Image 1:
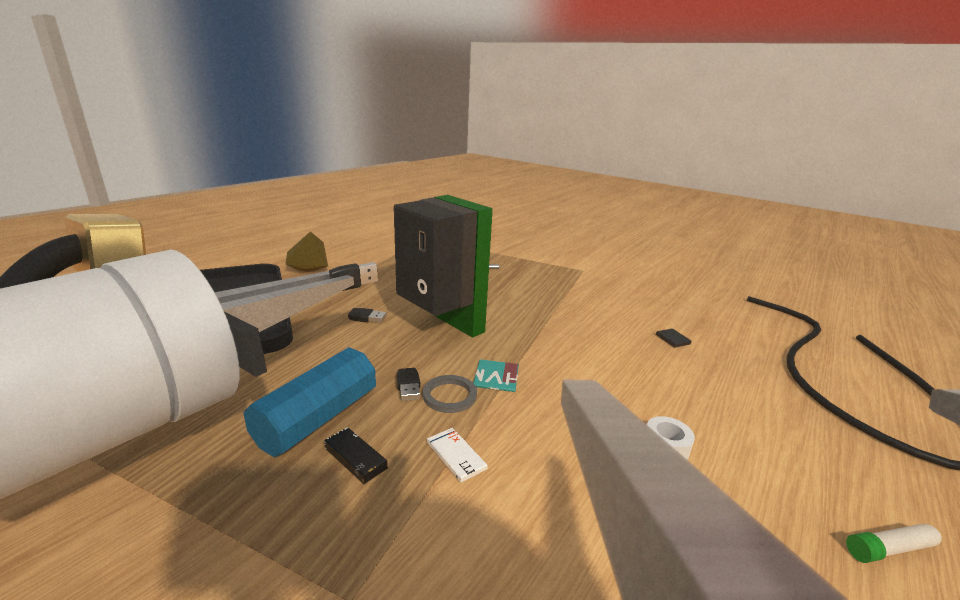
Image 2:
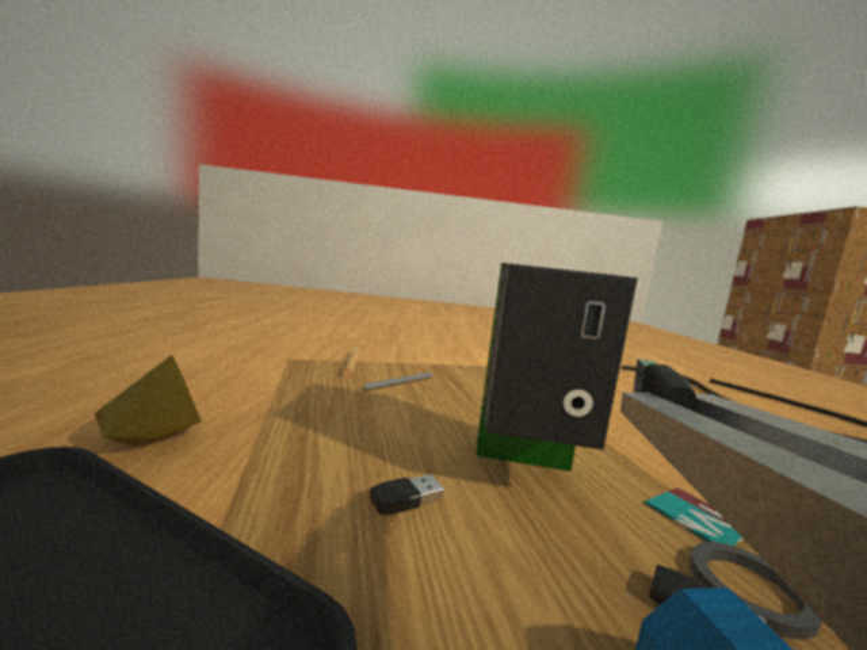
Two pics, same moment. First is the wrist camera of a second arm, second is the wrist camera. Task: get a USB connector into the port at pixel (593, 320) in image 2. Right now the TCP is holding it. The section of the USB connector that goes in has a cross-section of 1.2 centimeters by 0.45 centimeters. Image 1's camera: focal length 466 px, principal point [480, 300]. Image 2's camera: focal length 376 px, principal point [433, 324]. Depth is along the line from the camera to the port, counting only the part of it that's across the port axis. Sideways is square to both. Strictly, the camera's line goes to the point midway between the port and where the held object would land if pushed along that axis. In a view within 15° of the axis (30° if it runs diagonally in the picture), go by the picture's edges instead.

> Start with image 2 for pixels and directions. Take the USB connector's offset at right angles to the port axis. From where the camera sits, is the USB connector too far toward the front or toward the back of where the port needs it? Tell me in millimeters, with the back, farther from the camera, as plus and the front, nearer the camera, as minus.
+8.5 mm
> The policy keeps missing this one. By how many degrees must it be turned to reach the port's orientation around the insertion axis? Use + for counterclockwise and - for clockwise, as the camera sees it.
-4°
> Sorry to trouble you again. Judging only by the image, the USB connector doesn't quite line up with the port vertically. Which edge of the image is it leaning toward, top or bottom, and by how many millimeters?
Bottom, 8.7 mm
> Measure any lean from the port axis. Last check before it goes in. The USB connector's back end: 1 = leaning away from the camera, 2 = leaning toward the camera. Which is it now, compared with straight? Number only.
2
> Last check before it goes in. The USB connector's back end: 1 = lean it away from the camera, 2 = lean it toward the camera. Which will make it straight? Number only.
1
